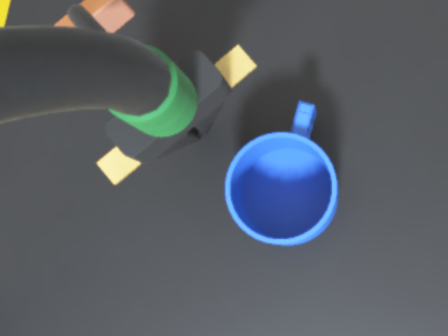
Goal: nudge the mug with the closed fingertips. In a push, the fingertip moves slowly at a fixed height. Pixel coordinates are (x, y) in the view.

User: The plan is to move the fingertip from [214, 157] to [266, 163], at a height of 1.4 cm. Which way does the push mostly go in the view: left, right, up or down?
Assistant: right

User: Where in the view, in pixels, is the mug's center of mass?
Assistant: [287, 185]

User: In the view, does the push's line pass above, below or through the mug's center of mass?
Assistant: Above it

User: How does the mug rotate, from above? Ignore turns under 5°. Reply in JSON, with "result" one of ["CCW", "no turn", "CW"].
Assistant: {"result": "CW"}
